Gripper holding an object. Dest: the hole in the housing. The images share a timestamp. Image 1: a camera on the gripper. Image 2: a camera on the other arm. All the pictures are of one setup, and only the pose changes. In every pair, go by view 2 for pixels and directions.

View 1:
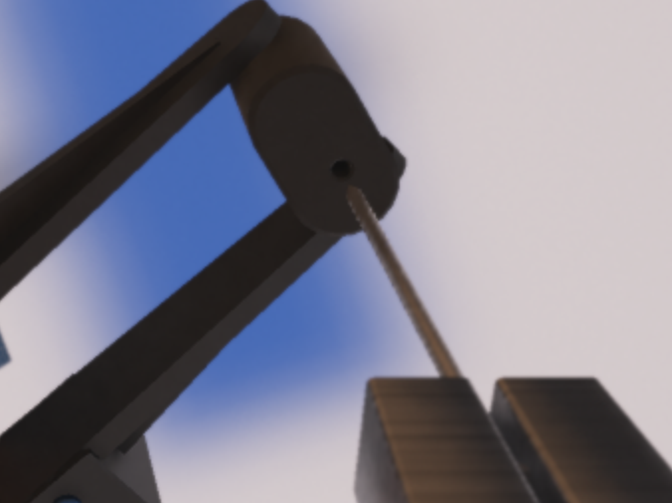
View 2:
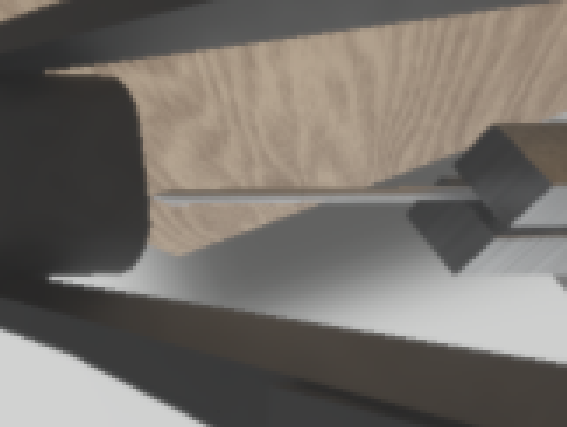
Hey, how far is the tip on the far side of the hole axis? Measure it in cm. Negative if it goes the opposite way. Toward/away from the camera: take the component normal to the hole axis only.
-0.01
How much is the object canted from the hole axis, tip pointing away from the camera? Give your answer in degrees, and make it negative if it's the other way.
0
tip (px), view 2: (151, 196)
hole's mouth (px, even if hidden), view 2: (114, 197)

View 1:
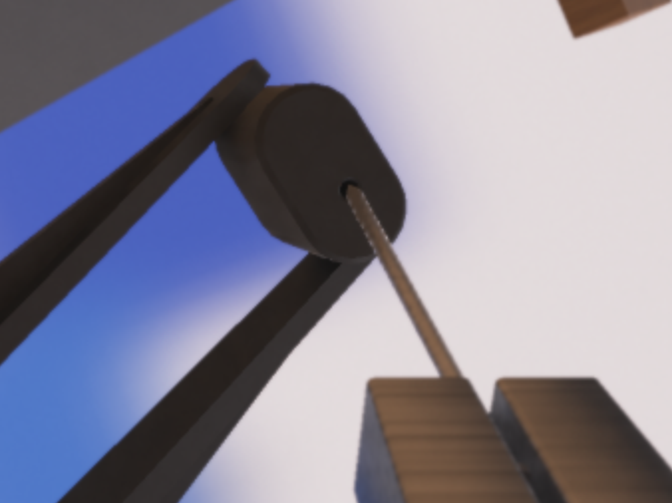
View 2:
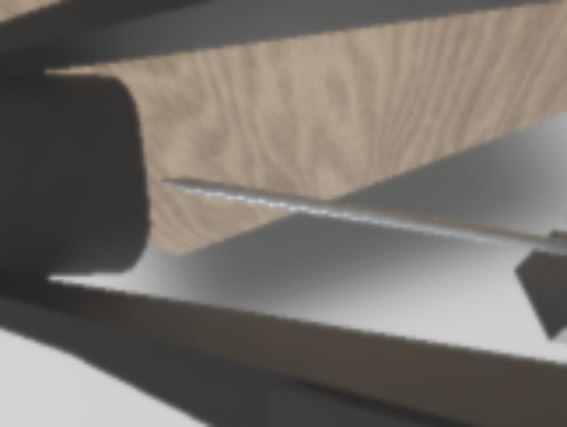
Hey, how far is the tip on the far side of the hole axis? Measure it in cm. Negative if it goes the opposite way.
-0.10
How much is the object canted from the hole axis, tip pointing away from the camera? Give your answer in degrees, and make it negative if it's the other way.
+17
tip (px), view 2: (160, 180)
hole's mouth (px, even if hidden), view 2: (114, 197)

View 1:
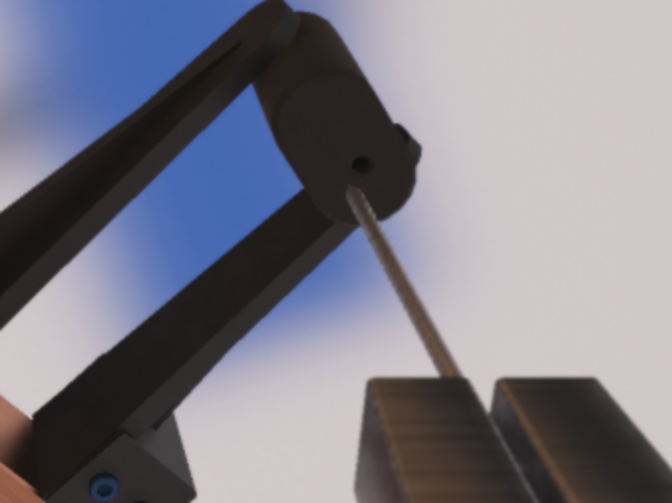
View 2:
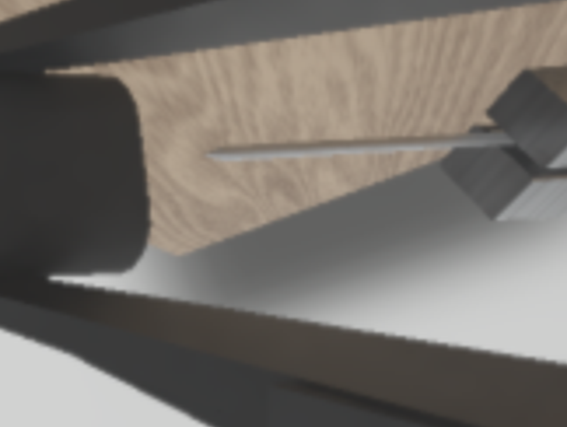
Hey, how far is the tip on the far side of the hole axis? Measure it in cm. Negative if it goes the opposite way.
-0.12
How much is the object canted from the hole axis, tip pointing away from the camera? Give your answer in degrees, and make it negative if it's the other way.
-2
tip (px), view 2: (204, 154)
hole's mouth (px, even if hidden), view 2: (114, 197)
